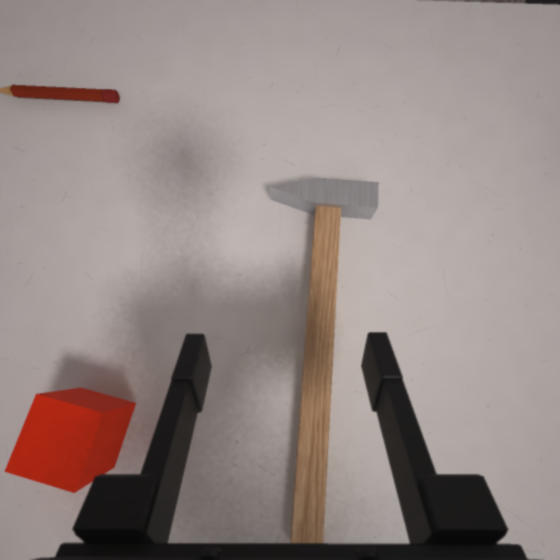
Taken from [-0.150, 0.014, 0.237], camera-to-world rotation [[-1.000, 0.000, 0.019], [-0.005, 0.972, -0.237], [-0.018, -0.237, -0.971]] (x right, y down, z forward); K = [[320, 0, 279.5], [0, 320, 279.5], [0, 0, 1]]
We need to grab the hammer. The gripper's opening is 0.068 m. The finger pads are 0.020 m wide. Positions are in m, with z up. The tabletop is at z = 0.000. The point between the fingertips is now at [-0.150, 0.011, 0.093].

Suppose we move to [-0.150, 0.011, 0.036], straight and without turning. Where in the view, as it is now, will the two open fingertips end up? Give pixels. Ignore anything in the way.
[230, 352] and [341, 352]

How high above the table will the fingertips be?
0.036 m

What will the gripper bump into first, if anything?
Nothing

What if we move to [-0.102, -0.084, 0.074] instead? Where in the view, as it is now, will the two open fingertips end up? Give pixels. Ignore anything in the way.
[140, 180] and [259, 178]

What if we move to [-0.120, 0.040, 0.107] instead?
[115, 427] and [294, 426]
